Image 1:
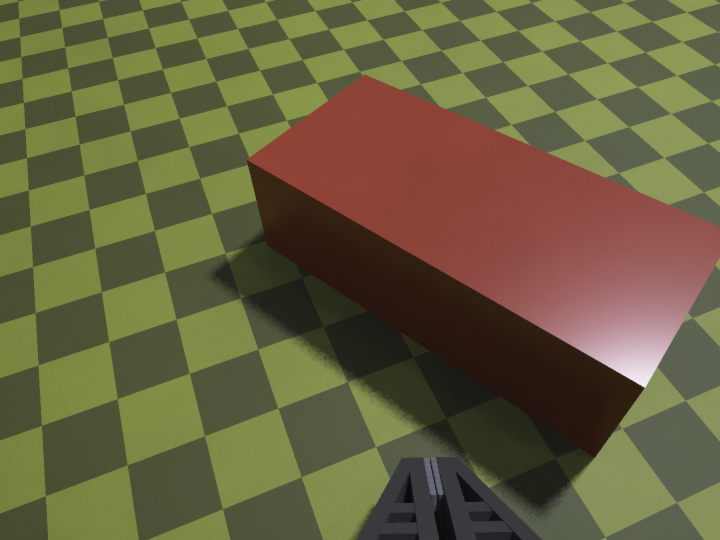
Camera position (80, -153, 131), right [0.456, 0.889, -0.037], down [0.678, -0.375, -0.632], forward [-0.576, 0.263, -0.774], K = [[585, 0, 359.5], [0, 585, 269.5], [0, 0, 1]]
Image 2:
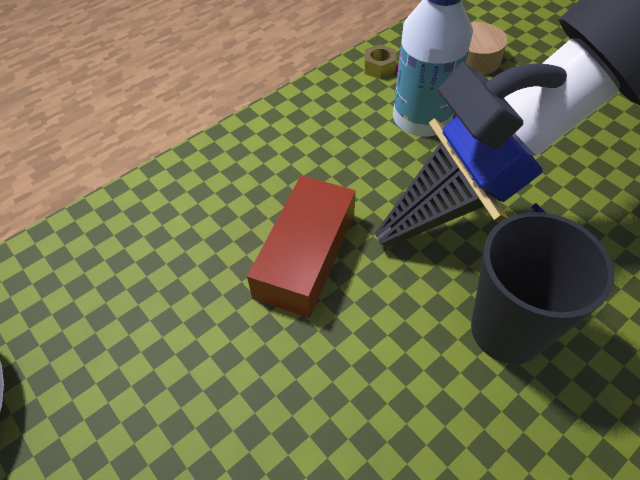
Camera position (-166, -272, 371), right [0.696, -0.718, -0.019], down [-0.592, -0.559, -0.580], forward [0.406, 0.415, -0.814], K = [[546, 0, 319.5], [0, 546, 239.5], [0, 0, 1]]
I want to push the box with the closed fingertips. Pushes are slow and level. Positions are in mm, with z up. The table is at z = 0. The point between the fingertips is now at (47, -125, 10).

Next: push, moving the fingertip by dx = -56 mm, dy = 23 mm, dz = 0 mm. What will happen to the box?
It slides, and turns clockwise by about 20° (seen from above).
